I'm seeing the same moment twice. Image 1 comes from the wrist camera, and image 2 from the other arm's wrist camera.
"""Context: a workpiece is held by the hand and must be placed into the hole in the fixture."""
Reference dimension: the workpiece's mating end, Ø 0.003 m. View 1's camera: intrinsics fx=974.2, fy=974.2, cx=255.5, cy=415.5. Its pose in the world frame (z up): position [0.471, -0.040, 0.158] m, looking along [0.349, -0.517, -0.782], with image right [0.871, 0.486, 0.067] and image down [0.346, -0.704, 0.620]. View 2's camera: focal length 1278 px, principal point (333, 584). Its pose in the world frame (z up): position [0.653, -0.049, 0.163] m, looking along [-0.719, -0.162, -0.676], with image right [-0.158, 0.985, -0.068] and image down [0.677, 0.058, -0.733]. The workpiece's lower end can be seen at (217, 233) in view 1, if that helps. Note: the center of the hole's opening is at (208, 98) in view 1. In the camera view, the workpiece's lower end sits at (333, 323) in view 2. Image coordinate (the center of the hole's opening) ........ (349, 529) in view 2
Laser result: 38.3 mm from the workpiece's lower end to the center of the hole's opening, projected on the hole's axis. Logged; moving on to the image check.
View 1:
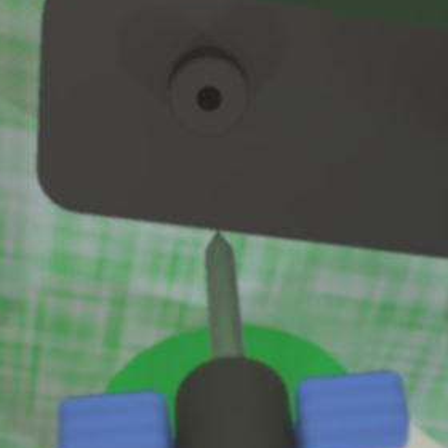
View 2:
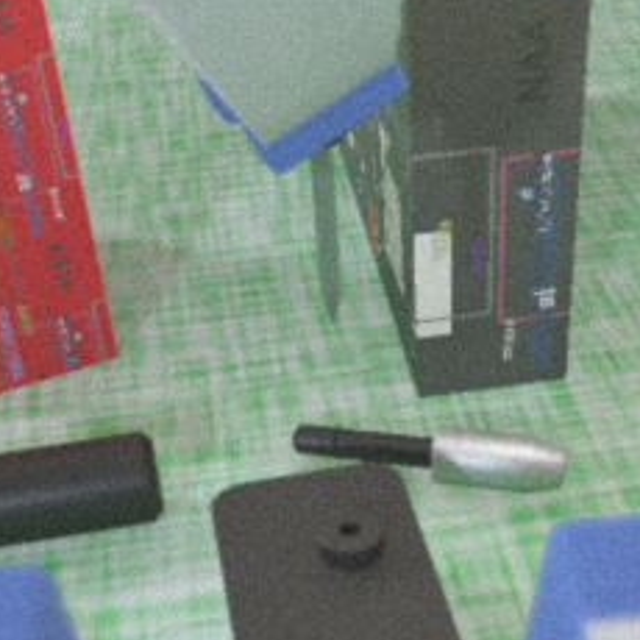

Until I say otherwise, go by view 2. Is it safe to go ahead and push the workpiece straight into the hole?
Yes. It's lined up and straight, so slide it straight in.
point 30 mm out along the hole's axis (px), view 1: (216, 197)
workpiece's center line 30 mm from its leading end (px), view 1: (232, 409)
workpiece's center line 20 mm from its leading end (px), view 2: (323, 192)
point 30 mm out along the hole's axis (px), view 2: (337, 373)
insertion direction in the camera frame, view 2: [0.07, 0.73, 0.68]
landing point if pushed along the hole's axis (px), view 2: (349, 528)
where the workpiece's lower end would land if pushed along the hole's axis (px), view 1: (207, 98)
